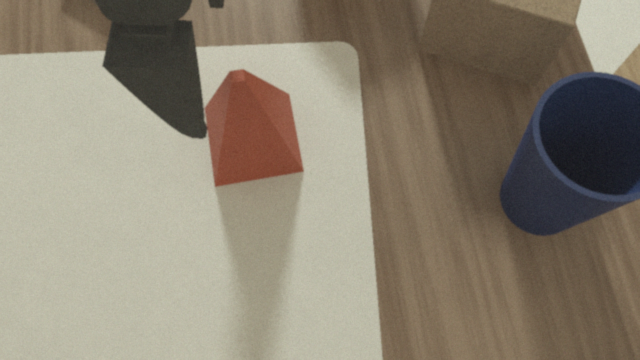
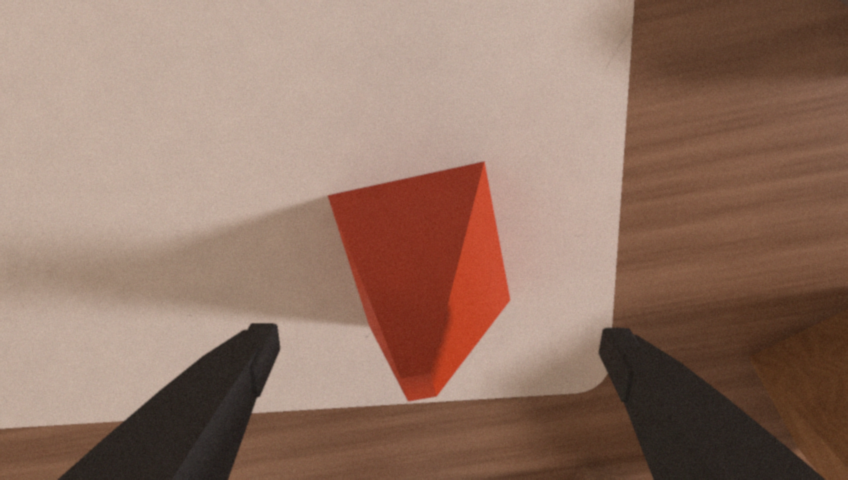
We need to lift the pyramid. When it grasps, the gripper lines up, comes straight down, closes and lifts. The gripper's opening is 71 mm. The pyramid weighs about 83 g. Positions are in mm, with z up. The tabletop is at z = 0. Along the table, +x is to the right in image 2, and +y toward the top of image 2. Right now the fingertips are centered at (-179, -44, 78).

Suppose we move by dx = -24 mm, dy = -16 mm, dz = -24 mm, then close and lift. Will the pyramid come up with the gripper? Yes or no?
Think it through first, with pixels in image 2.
Open fingertips: (221, 334) and (478, 337)
Their height above the table: 55 mm
Way in: clear.
The fingers overlap it by 22 mm from their tips.
Width at the pads: 21 mm
Once gripped, the pads press on it about 20° from head-on.
Weight: about 83 g
Center of mass: (422, 277), 1 mm horizontally from the middle of where it's gripped
The pads can hold that.
Answer: Yes

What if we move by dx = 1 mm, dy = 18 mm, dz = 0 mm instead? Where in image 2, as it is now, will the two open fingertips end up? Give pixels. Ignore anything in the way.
(273, 265) and (614, 269)

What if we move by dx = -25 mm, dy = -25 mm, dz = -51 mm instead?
(254, 309) and (469, 312)

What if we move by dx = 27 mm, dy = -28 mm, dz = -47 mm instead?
(410, 325) and (629, 328)

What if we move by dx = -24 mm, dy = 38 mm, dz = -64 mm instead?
(239, 109) and (474, 111)
